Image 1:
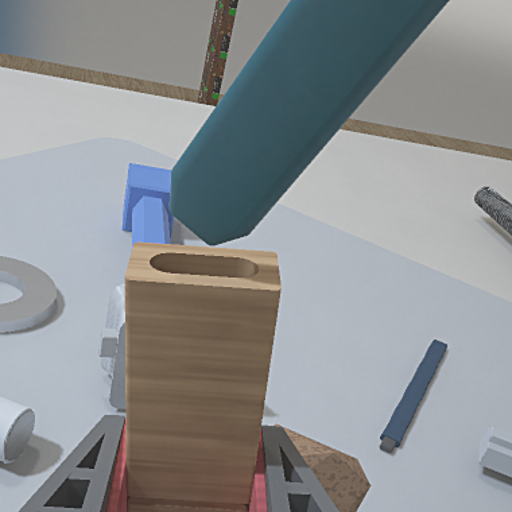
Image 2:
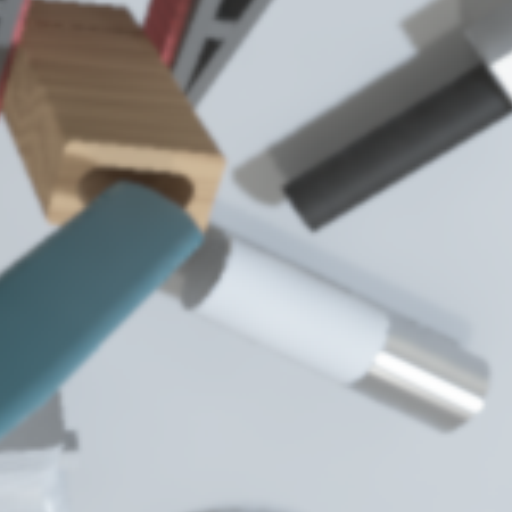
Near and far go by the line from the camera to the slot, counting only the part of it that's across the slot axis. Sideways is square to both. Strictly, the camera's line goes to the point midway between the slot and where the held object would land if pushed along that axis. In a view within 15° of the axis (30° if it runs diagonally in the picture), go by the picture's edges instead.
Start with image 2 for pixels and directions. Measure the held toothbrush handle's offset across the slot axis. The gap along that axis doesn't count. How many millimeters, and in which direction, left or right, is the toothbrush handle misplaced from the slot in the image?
1.8 mm, right
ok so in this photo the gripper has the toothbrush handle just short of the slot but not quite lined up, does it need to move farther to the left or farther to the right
farther to the left
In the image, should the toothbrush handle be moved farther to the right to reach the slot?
No
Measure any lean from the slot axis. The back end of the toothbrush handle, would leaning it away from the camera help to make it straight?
Yes
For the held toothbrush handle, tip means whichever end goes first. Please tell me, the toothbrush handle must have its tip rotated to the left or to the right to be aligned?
To the left.
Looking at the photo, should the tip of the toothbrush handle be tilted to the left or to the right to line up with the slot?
To the left.
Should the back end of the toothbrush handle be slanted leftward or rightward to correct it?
It should be slanted rightward.
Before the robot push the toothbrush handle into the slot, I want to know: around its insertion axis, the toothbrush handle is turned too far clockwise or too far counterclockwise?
Too far clockwise
